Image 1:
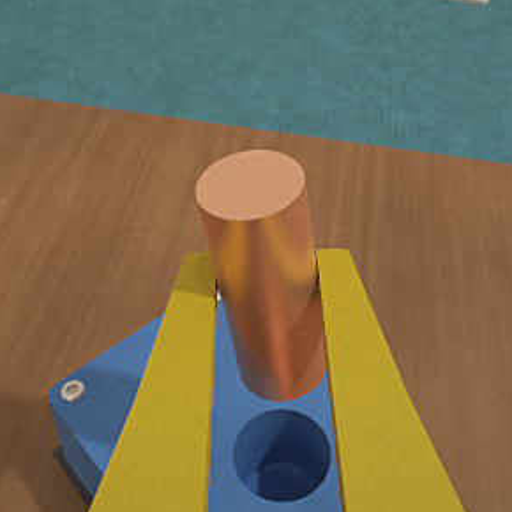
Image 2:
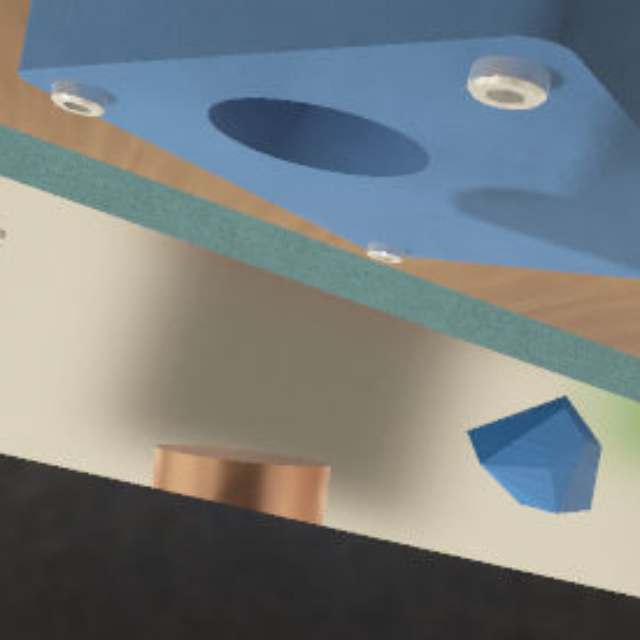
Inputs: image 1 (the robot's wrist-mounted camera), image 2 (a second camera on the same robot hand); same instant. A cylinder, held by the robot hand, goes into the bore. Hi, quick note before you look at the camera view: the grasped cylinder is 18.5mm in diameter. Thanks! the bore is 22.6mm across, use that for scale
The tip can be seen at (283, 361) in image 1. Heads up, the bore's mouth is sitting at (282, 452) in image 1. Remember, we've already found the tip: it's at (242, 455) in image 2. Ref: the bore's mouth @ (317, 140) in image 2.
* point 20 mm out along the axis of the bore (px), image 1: (281, 399)
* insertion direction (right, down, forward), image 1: [0.01, 0.84, 0.55]
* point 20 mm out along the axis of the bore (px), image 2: (272, 339)
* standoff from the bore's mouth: 32 mm
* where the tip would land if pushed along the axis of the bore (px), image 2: (315, 140)
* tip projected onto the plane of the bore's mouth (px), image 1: (283, 452)
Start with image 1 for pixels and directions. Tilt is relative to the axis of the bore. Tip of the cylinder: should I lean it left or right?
Left.
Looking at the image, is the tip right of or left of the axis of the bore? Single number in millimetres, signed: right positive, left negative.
0
